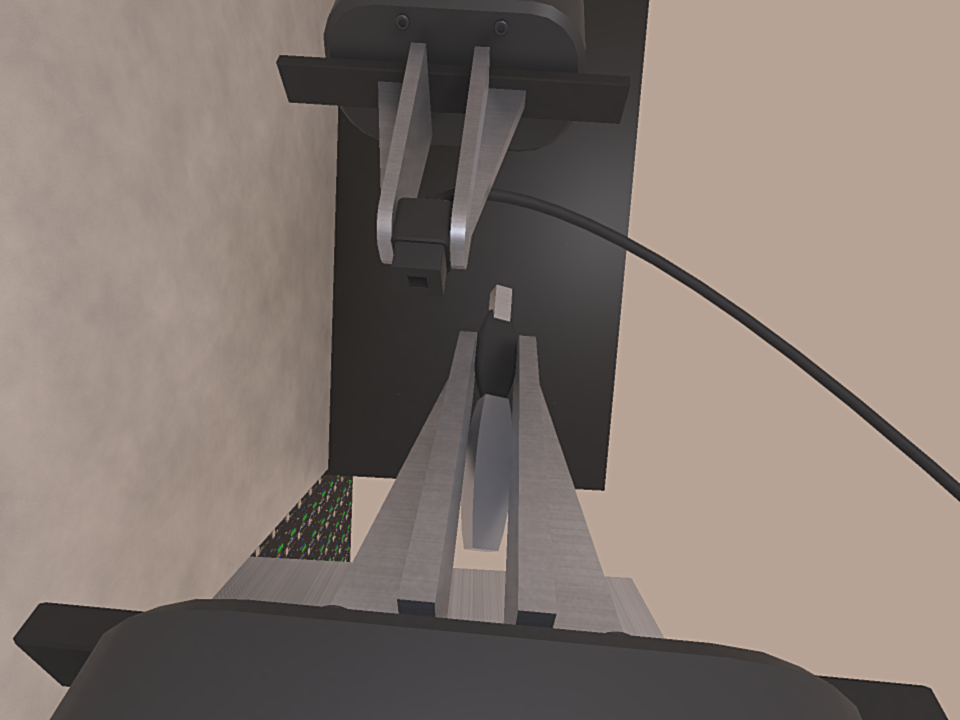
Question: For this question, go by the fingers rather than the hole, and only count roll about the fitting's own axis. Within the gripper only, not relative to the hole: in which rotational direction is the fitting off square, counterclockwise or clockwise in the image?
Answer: Clockwise

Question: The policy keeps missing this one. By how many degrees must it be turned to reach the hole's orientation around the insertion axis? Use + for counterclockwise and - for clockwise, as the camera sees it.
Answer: 20°

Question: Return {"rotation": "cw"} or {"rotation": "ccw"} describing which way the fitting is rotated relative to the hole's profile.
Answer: {"rotation": "cw"}

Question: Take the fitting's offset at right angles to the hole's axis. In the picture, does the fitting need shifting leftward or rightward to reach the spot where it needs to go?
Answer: It needs shifting leftward.
